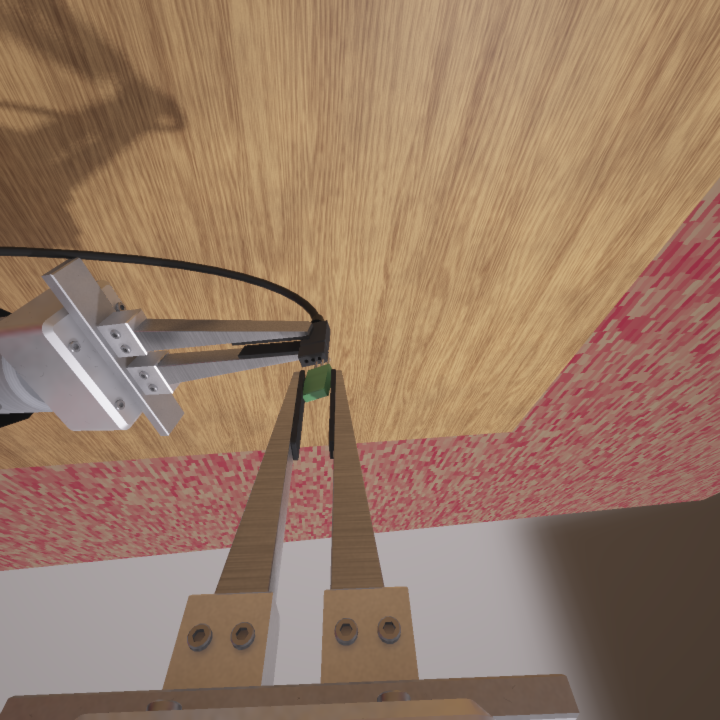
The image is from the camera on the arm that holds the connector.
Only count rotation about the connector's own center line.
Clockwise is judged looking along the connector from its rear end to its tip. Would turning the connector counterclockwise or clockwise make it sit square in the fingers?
clockwise
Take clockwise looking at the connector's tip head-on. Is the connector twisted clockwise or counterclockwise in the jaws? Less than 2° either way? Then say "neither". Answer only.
clockwise
